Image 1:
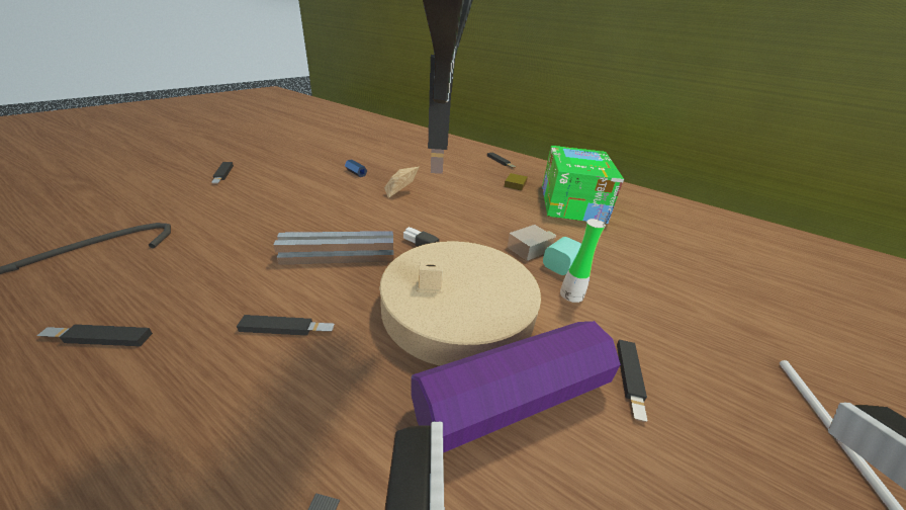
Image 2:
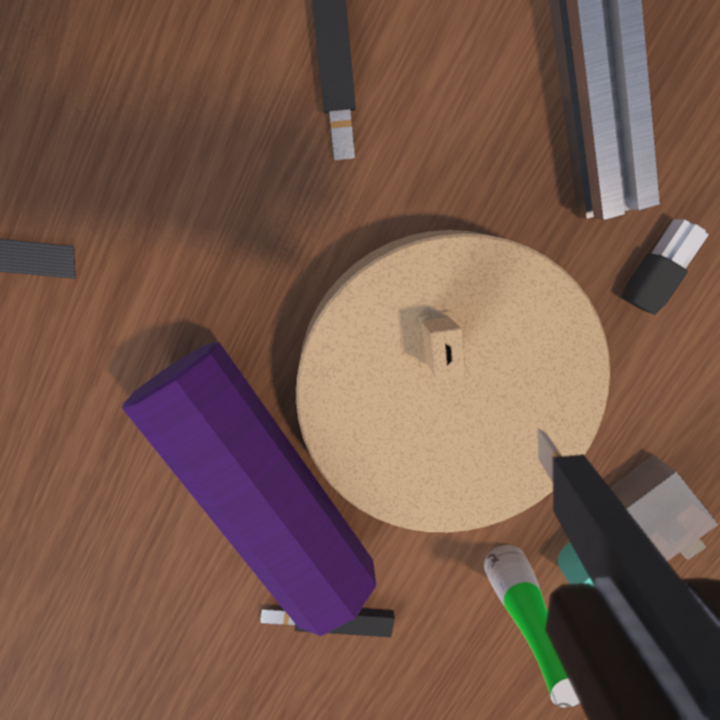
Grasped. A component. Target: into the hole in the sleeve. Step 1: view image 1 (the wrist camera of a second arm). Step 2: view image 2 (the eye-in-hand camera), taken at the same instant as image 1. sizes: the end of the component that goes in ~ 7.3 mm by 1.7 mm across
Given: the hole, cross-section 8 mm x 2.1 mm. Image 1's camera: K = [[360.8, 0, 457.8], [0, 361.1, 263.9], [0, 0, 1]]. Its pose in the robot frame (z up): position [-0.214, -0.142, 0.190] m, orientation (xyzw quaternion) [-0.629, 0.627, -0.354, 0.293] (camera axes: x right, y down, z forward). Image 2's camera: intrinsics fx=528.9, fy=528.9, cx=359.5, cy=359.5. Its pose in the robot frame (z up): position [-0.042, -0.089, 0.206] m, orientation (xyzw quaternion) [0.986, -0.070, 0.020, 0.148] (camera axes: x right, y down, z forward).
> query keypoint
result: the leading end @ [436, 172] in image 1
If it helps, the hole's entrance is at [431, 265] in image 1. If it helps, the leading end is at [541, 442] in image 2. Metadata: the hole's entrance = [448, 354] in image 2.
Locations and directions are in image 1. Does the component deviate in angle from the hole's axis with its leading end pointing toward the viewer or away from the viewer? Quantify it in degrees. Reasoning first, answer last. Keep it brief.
If it were straight, the component would be seen about 69° from end-on
It's seen about 63° from end-on
Its back end leans 69 - 63 = 6° toward the viewer, so its leading end points away from the viewer
=> 6 deg away
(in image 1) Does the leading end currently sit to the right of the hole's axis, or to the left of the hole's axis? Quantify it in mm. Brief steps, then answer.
Leading end at [436, 172], hole at [431, 265]
Gap along the axis ≈ 65.7 mm
Pushed straight in, it lands at [432, 261]
Its miss has a component of 1.2 px to the right
Scale that way ≈ 1.43 px/mm
Offset = 1.2 / 1.43 = 0.8 mm
=> 0.8 mm right
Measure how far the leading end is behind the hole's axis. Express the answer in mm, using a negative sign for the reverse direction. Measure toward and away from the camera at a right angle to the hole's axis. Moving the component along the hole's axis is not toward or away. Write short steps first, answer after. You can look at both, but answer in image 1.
Image 1: leading end at [436, 172], hole at [431, 265]
Image 2: leading end at [541, 442], hole at [448, 354]
Let g be the gap along the axis, d the offset away from image 1's camera, and s the offset to the right in image 1
s ≈ 0.8 mm
In image 1 it looks 56.0 mm out along the axis: 0.81 g + 0.59 d = 56.0
In image 2 it looks 3.7 mm across the axis (right is positive): 0.85 d - 0.52 s = 3.7
Solving: g = 65.6 mm, d = 4.8 mm
=> +4.8
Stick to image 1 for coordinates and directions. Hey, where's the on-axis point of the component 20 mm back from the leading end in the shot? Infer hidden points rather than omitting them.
[438, 140]
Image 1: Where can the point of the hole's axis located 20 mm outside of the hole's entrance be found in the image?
[432, 241]
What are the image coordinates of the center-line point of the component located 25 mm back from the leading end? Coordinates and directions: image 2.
[586, 512]
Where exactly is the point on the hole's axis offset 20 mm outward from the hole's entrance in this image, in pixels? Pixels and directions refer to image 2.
[464, 373]
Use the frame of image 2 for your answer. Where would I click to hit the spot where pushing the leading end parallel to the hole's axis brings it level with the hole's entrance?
[463, 354]
